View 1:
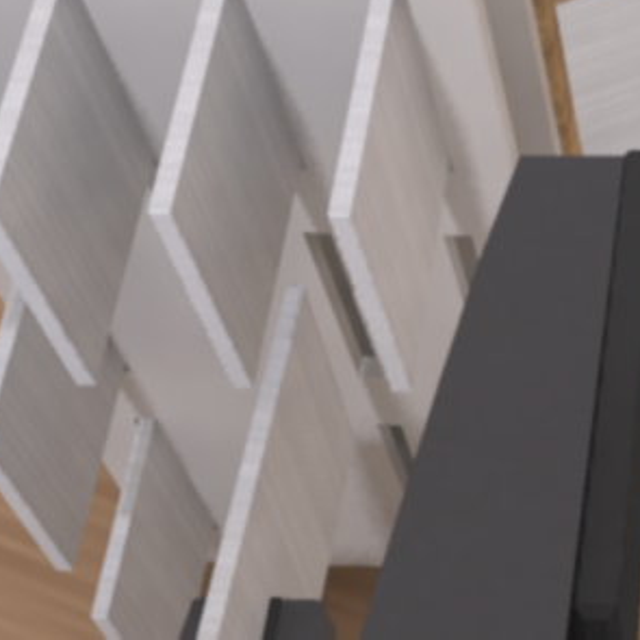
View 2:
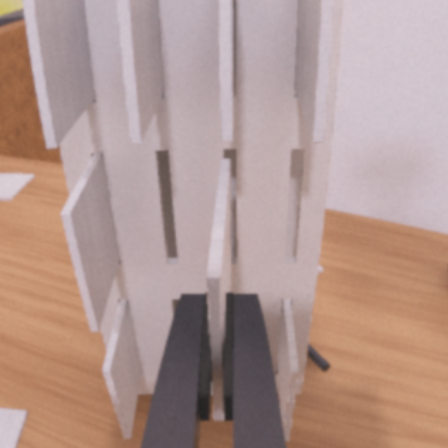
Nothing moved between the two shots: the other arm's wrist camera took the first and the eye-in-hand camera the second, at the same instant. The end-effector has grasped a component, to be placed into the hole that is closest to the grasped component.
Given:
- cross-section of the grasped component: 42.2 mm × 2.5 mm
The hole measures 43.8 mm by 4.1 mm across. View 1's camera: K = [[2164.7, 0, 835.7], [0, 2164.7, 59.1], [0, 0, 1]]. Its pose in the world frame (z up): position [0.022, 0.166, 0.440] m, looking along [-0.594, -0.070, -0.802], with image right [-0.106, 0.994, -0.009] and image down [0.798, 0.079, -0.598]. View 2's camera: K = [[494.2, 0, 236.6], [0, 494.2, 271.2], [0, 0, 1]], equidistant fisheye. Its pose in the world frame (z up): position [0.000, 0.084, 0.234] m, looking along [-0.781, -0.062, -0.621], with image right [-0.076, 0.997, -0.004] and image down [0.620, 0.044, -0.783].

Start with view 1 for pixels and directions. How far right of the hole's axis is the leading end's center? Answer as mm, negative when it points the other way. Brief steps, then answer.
Leading end at [323, 364], hole at [345, 308]
Gap along the axis ≈ 10.9 mm
Pushed straight in, it lands at [335, 302]
Its miss has a component of 11.0 px left
Scale that way ≈ 6.66 px/mm
Offset = 11.0 / 6.66 = 1.7 mm
=> -1.7

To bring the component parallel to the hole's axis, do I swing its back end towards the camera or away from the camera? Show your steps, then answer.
If it were straight, the component would be seen about 63° from end-on
It's seen about 59° from end-on
Its back end leans 63 - 59 = 4° towards the camera, so its leading end points away from the camera
=> away

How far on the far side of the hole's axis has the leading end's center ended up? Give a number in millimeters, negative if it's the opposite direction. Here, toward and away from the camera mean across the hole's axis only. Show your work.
View 1: leading end at [323, 364], hole at [345, 308]
View 2: leading end at [226, 223], hole at [230, 210]
Let g be the gap along the axis, d the offset away from view 1's camera, and s the offset to the right in view 1
s ≈ -1.6 mm
In view 1 it looks 8.7 mm out along the axis: 0.88 g + 0.48 d = 8.7
In view 2 it looks 3.9 mm out along the axis: 0.52 g + 0.83 d + 0.21 s = 3.9
Solving: g = 10.8 mm, d = -1.7 mm
=> -1.7

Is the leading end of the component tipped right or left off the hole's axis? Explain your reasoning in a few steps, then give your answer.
Leading end at [323, 364]
30 mm back along its center line: [280, 546]
If it were straight, that would be at [287, 552]
The difference has a component of 7.5 px left
At about 7.24 px/mm, that's 7.5 / 7.24 = 1.0 mm
Its back end leans asin(1.0 / 30) = 2° that way, so its leading end points right
=> right
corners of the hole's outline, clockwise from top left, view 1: [302, 232], [330, 233], [383, 377], [358, 377]
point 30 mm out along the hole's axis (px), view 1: [311, 488]
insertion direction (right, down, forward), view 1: [0.03, -0.80, 0.60]
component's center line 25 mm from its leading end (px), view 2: [222, 270]
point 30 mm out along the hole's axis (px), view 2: [229, 267]
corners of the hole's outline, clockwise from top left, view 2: [222, 148], [236, 148], [237, 264], [225, 264]
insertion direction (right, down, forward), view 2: [0.00, -0.62, 0.78]
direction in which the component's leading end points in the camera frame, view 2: [0.02, -0.57, 0.82]
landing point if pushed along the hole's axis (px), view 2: [227, 205]

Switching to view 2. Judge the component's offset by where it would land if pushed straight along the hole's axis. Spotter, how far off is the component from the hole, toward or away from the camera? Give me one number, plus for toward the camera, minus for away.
+2.0 mm
